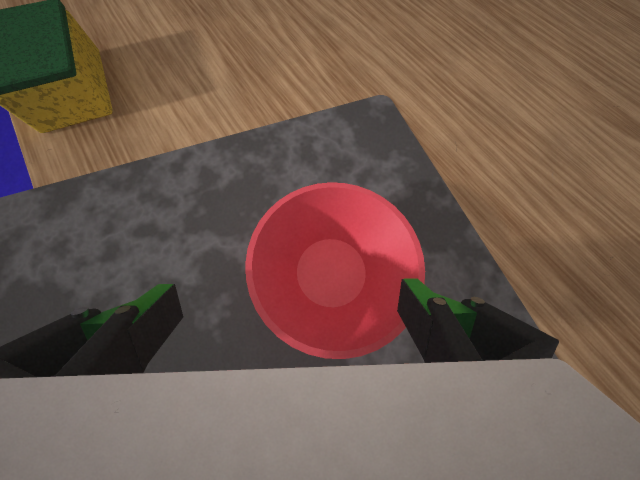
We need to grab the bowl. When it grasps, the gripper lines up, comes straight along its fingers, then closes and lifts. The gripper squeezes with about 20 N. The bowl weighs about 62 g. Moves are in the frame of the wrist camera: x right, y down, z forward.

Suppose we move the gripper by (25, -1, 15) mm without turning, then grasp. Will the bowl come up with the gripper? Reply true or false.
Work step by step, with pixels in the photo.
Open fingertips: (243, 291) and (435, 286)
Their height above the table: 32 mm
Way in: clear.
The fingers overlap it by 15 mm from their tips.
Width at the pads: 94 mm
Once gripped, the pads press on it about 15° from head-on.
Weight: about 62 g
Center of mass: (332, 267)
The pads can hold that.
Answer: true
